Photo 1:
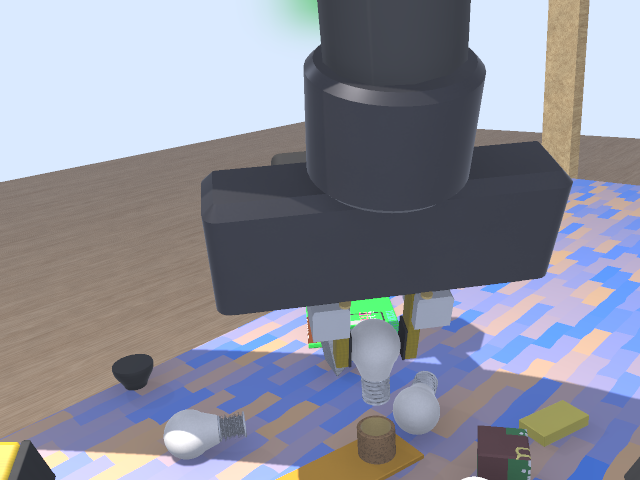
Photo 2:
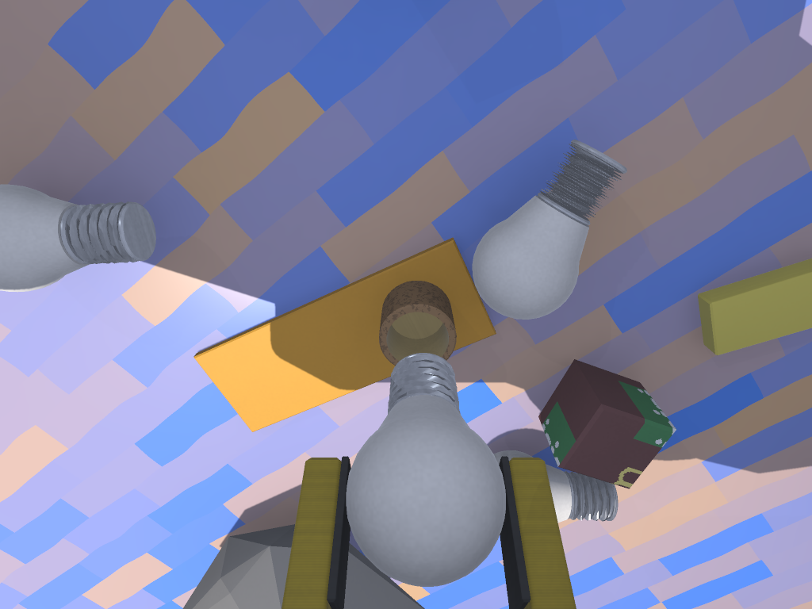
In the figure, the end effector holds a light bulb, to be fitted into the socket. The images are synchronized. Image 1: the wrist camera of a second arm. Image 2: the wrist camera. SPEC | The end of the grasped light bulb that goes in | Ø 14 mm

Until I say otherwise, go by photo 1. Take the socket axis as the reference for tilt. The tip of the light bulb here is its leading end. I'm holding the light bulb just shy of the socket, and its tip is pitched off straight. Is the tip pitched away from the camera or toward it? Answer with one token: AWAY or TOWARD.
AWAY

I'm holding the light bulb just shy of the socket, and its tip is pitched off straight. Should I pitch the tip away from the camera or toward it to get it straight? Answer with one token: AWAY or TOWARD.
TOWARD

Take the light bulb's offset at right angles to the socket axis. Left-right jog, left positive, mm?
0.8 mm

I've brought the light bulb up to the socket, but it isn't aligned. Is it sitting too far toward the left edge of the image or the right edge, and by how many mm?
The right edge, 0.8 mm
